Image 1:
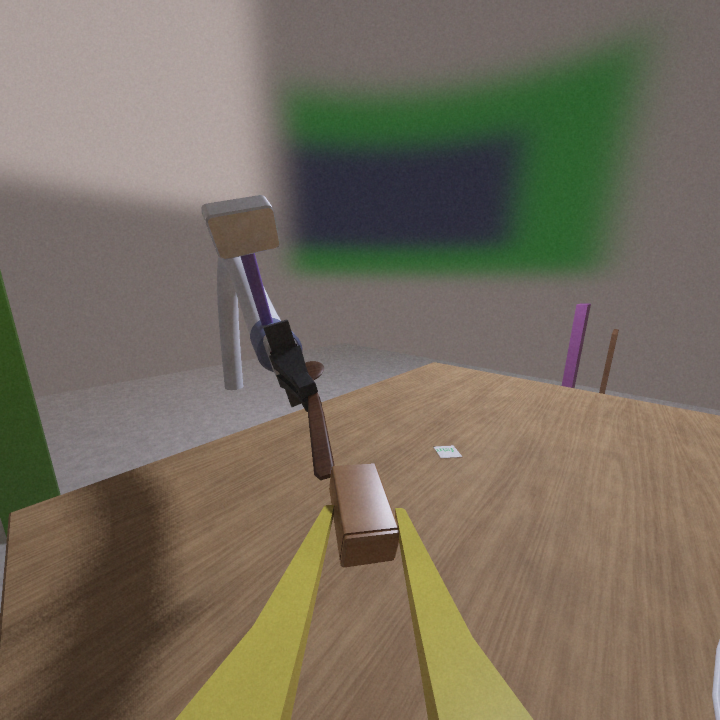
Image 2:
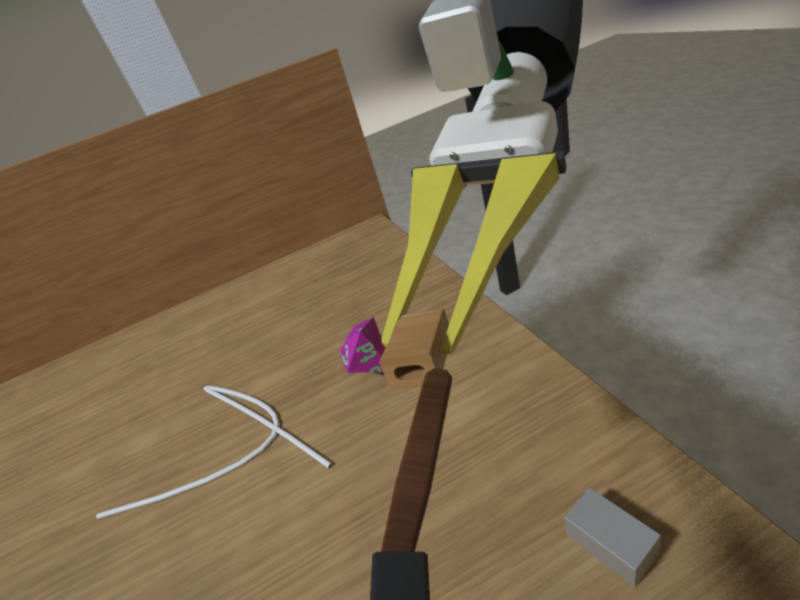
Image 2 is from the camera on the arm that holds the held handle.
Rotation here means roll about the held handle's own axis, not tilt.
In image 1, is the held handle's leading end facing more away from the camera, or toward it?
Toward
